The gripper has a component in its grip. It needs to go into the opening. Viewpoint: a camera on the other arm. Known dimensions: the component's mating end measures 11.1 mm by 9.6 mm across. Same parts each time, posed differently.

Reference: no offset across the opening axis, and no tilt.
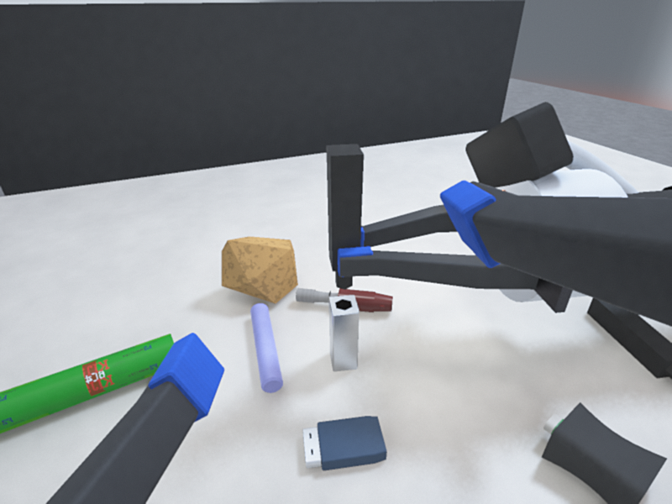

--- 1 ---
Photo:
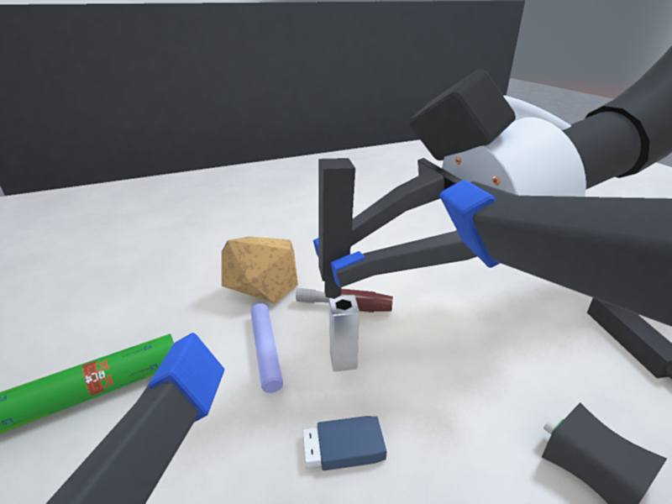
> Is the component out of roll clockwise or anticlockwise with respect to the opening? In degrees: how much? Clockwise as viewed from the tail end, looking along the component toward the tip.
anticlockwise, 2°
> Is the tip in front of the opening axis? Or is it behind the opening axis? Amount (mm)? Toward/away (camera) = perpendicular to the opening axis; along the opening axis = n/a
behind, 1.1 mm

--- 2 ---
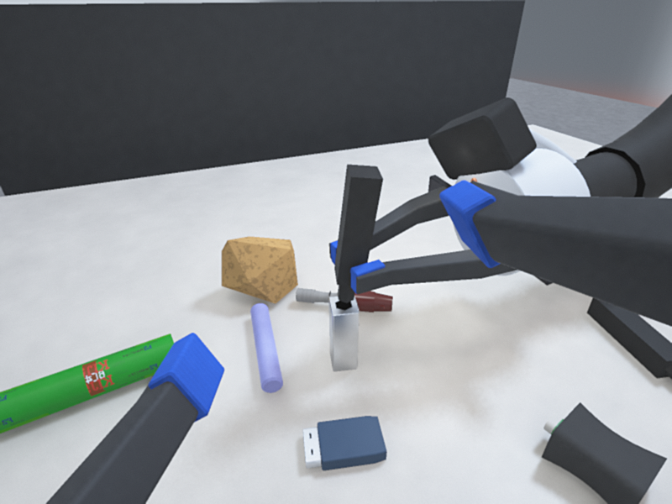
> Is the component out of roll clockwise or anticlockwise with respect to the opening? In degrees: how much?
clockwise, 3°
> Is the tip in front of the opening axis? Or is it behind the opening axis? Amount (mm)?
behind, 1.1 mm

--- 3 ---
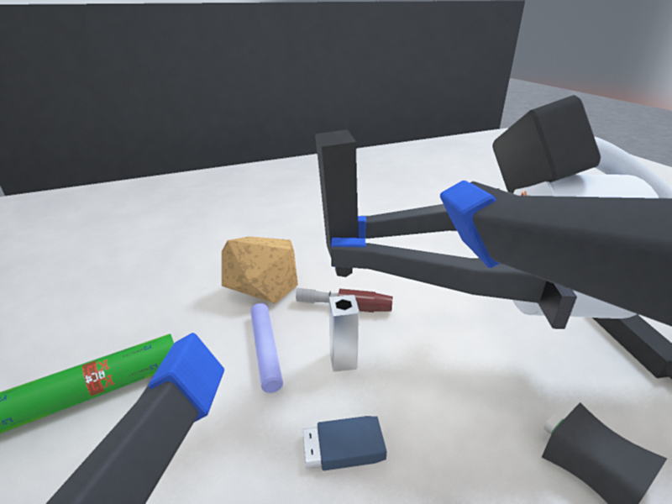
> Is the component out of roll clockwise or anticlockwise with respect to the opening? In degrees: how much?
anticlockwise, 4°
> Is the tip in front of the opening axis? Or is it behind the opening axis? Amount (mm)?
behind, 1.6 mm

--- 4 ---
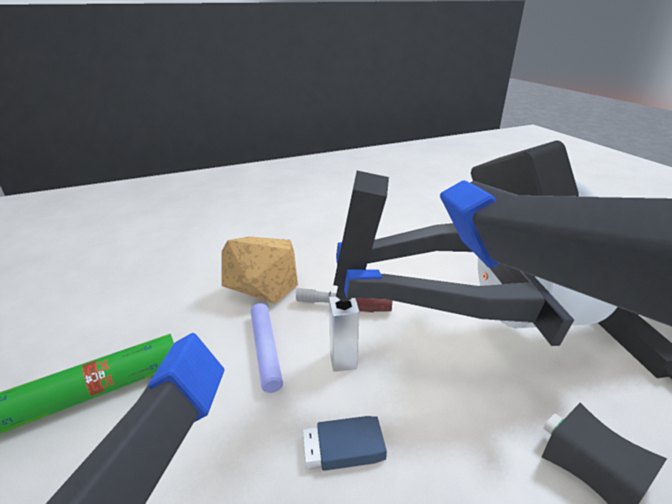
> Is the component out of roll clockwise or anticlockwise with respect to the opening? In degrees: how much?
clockwise, 16°
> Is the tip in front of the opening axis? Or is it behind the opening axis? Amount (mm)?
behind, 0.1 mm

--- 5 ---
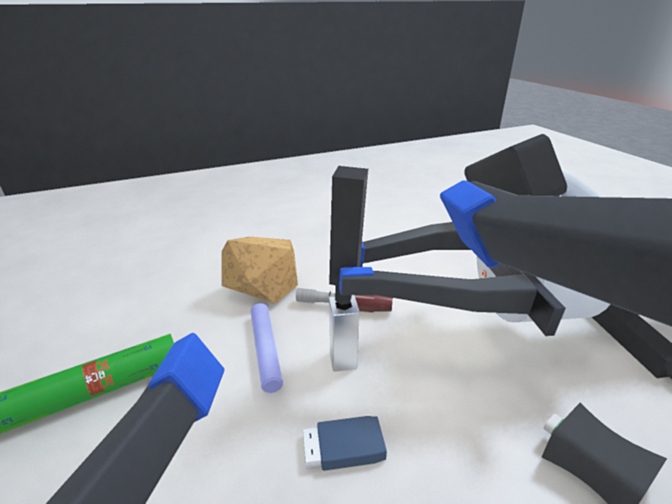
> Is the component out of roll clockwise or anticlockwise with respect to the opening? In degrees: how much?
clockwise, 19°
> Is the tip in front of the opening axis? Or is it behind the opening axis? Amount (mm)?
behind, 1.5 mm

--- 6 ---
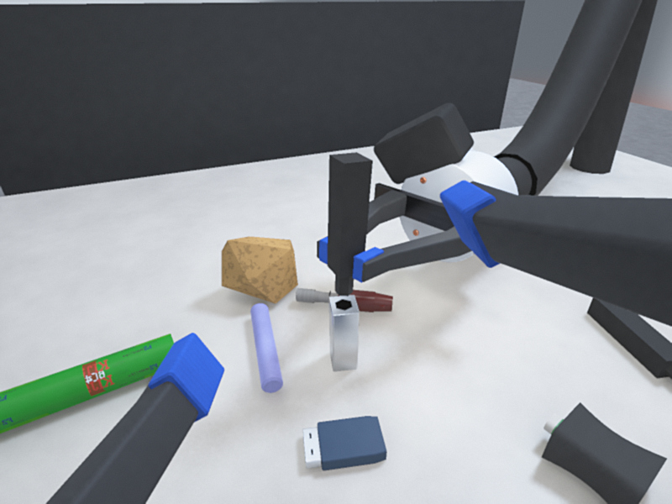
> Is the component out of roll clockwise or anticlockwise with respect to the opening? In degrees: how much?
anticlockwise, 18°
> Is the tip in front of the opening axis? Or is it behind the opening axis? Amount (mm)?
in front, 0.1 mm

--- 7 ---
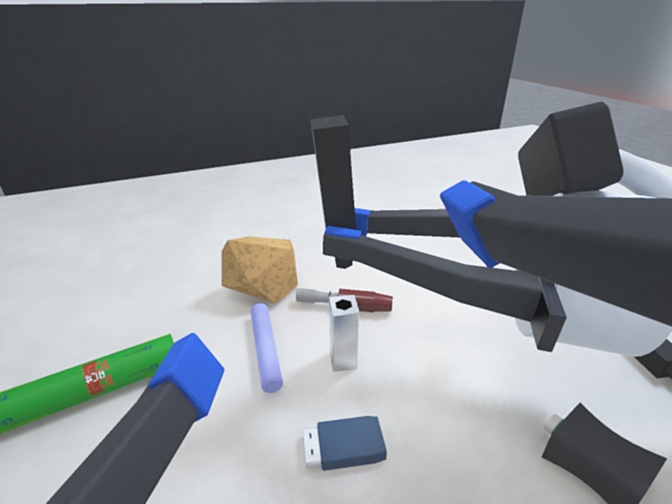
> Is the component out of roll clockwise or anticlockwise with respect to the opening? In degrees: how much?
clockwise, 1°
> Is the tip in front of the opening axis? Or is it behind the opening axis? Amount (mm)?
in front, 0.1 mm
